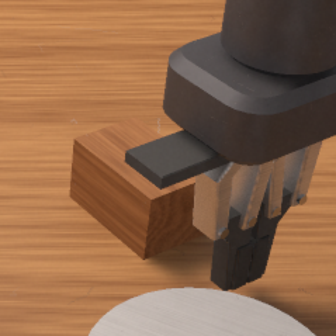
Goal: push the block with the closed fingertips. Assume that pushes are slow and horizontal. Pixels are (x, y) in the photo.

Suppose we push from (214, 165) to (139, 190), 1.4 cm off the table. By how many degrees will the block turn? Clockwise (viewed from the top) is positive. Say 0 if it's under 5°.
0
